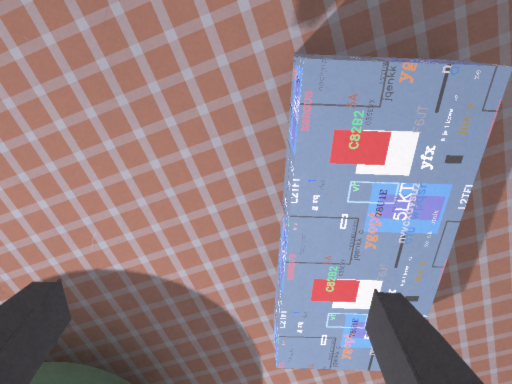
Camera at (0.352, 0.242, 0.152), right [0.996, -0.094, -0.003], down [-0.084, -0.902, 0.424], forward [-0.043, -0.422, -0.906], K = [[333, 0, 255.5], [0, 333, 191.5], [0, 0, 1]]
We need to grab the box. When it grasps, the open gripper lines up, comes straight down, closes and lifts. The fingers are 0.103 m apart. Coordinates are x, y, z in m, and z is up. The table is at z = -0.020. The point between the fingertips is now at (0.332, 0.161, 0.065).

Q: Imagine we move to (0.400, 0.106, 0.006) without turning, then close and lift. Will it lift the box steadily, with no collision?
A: Yes.
